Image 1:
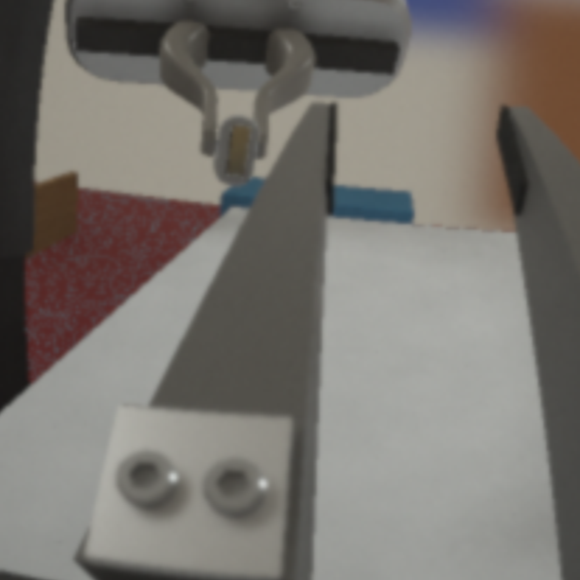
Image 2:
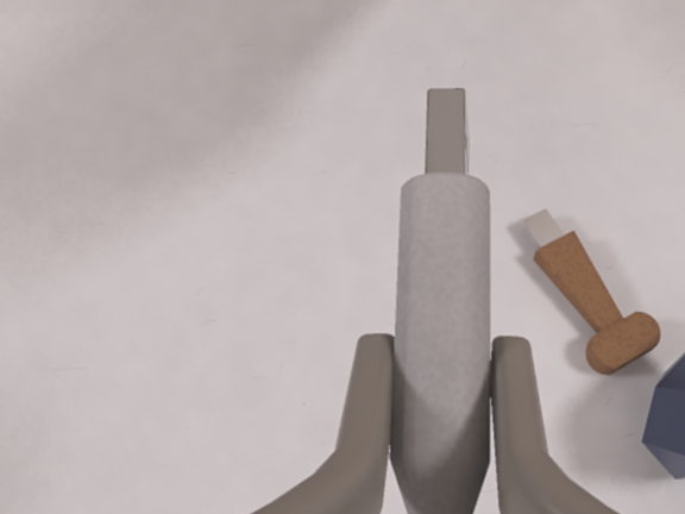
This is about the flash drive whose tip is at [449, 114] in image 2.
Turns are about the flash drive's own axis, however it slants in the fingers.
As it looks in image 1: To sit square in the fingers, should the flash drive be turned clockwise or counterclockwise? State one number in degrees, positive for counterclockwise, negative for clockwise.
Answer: +4.9
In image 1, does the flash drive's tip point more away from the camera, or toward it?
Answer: toward
